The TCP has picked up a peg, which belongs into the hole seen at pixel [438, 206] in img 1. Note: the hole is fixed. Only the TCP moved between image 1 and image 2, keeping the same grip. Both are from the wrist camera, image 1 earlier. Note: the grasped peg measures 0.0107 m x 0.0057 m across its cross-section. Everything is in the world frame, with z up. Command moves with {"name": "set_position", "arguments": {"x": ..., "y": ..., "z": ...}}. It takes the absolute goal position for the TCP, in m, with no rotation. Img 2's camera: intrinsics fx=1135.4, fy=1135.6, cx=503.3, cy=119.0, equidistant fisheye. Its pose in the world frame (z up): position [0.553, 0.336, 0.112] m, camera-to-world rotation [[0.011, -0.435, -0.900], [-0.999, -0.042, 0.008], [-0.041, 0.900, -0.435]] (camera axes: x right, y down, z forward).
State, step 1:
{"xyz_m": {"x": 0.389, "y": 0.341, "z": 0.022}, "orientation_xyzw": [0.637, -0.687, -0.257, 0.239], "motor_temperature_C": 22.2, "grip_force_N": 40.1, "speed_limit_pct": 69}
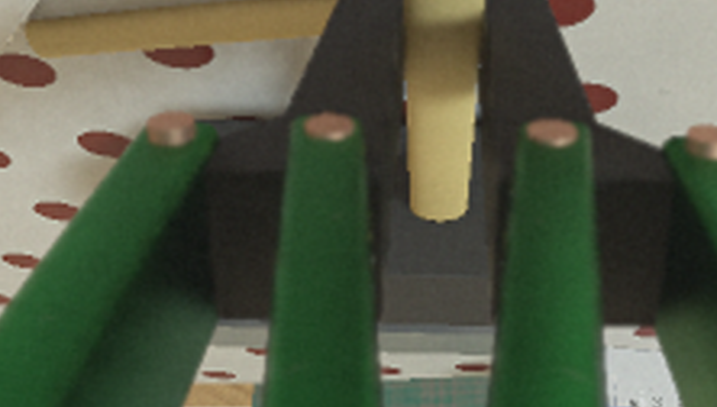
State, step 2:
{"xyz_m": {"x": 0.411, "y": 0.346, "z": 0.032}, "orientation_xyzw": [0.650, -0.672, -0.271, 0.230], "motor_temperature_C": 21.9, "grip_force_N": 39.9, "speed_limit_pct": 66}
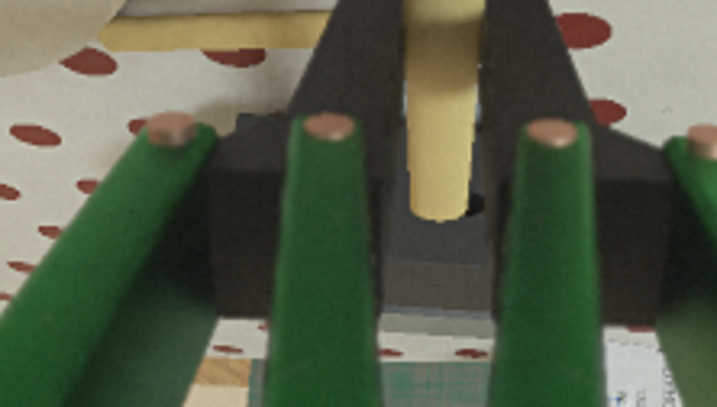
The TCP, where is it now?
{"x": 0.411, "y": 0.346, "z": 0.032}

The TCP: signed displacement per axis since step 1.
{"x": 0.022, "y": 0.005, "z": 0.010}

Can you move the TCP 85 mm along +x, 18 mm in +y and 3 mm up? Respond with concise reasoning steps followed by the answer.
Now at {"x": 0.411, "y": 0.346, "z": 0.032}
Move by {"x": 0.085, "y": 0.018, "z": 0.003}
x: 0.411 + 0.085 = 0.496
y: 0.346 + 0.018 = 0.364
z: 0.032 + 0.003 = 0.035
Final answer: {"name": "set_position", "arguments": {"x": 0.496, "y": 0.364, "z": 0.035}}

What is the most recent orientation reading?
[0.650, -0.672, -0.271, 0.230]
